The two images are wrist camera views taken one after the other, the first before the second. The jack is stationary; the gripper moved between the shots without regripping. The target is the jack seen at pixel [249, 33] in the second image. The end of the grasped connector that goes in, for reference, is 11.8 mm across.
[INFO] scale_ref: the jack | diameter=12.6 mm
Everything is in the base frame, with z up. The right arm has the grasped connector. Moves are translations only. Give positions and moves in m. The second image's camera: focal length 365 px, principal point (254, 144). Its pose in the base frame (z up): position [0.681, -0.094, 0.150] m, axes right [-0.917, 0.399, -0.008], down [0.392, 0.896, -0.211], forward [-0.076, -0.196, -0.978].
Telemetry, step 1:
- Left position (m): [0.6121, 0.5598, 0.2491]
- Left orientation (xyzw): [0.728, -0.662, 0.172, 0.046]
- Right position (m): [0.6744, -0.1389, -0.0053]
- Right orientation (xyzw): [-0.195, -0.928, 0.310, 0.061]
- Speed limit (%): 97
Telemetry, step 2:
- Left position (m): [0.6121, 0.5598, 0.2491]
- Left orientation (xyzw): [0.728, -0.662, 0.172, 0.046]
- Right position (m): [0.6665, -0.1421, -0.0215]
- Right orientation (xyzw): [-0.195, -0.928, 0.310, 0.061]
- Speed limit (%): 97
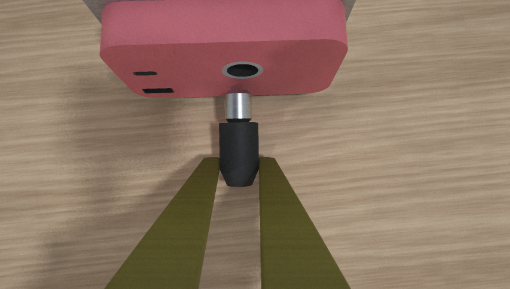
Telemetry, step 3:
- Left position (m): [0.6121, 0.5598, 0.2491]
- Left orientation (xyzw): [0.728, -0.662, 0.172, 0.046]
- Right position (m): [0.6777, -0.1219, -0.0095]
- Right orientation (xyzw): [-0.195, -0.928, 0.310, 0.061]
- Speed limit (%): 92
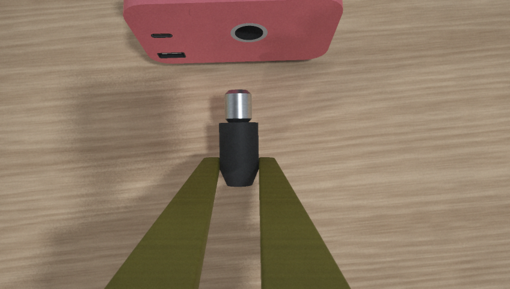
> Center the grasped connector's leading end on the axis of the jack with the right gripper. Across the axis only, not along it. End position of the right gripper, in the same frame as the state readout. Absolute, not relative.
[0.6726, -0.1198, -0.0069]
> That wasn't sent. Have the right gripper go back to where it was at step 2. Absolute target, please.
[0.6665, -0.1421, -0.0215]
